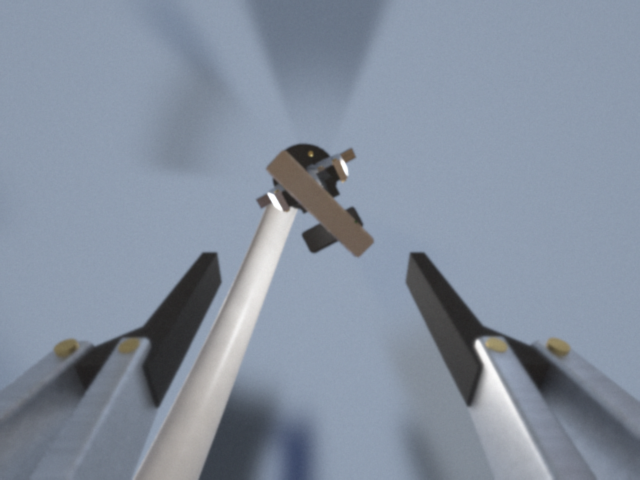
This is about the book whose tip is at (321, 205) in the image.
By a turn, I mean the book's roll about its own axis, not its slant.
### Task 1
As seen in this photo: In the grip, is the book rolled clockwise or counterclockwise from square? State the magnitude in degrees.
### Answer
Counterclockwise, 18°

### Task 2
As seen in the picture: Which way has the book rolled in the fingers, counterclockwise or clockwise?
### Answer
Counterclockwise

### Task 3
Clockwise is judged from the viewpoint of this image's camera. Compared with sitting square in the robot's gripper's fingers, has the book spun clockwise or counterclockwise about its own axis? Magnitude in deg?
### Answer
Counterclockwise, 18°
